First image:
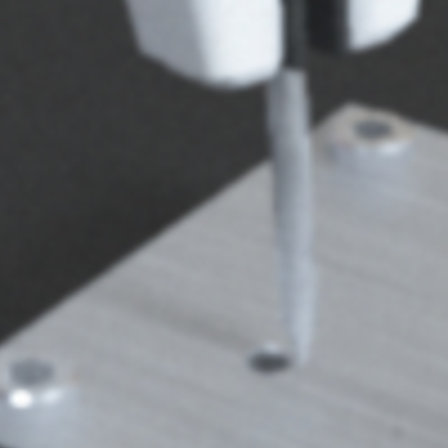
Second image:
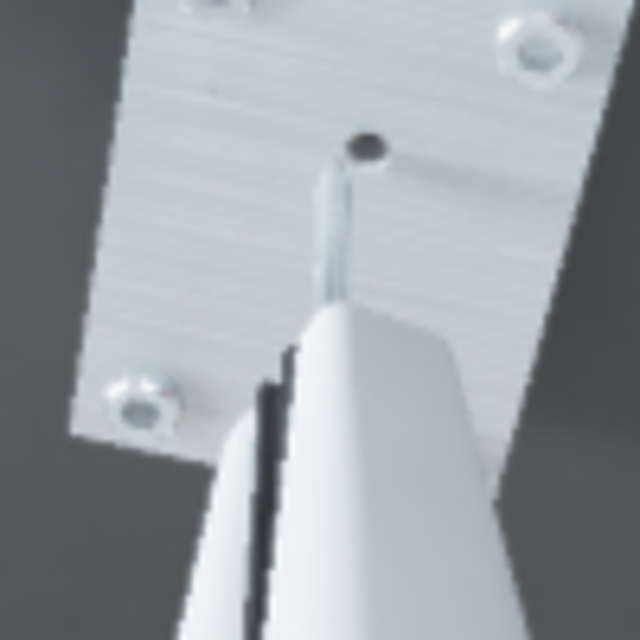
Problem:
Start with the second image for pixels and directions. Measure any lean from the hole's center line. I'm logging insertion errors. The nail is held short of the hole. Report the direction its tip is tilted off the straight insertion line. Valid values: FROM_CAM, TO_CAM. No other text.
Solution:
TO_CAM

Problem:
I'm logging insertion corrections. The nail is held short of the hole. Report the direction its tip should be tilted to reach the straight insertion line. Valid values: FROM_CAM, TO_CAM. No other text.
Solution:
FROM_CAM

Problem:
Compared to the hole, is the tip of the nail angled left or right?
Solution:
Left.

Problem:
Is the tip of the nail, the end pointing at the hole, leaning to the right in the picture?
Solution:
No

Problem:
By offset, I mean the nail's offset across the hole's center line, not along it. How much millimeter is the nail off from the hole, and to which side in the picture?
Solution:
2.3 mm to the left
